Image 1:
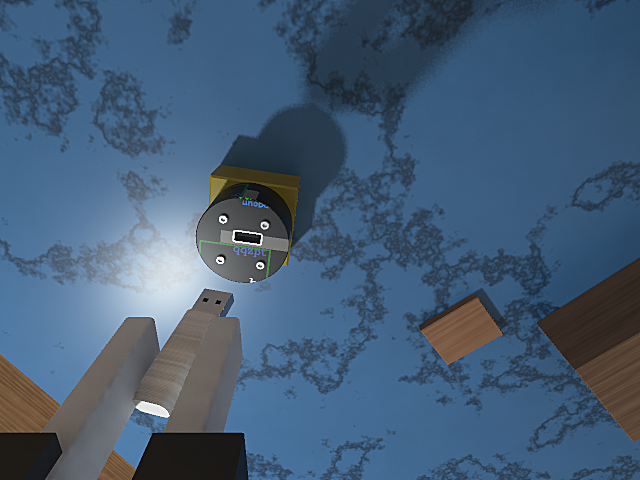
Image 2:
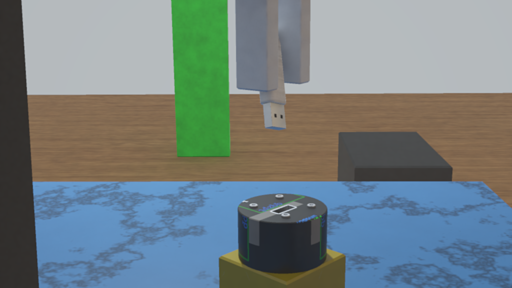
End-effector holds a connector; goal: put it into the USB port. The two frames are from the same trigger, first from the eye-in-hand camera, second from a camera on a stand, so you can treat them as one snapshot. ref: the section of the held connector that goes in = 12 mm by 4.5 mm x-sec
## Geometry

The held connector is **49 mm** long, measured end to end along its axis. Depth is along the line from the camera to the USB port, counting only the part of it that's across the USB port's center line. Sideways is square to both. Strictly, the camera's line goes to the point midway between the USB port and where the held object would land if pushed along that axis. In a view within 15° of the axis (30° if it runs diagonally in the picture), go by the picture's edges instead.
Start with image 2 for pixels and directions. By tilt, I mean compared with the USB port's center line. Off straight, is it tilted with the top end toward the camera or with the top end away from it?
Top away
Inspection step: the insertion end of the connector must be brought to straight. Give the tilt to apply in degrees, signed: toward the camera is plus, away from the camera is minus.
-21°
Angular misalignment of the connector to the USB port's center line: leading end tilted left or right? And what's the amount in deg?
Right, 5°
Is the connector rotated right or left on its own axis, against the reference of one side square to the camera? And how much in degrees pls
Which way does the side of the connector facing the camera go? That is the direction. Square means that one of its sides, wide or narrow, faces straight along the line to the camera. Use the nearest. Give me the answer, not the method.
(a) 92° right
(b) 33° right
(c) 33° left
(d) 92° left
c
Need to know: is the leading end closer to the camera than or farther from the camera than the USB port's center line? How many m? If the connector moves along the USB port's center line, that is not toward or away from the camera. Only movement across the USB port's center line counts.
Farther, 0.0090 m
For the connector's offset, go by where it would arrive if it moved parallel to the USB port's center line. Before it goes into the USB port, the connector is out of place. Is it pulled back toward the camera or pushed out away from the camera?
Pushed out
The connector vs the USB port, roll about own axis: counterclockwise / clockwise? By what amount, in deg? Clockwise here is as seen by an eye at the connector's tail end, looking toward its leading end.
Counterclockwise, 9°
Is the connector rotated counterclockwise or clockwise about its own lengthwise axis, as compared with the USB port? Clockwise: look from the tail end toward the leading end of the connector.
Counterclockwise
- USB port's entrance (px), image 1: (247, 237)
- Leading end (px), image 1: (219, 294)
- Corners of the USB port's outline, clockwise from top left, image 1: (234, 231), (261, 234), (260, 244), (234, 240)
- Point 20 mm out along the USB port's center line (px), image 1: (240, 256)
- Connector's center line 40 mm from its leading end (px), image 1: (165, 384)
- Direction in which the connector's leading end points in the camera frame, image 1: [0.25, -0.62, 0.74]
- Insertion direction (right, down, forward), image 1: [0.00, -0.39, 0.92]
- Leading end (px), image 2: (275, 128)
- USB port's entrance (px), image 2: (283, 209)
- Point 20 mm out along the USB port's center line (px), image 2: (283, 169)
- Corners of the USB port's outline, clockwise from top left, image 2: (271, 211), (288, 205), (295, 207), (278, 213)
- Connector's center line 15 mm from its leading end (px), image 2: (272, 98)
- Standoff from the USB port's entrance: 0.0378 m
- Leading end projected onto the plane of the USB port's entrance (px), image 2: (275, 203)
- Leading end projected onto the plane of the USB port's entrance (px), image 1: (237, 253)
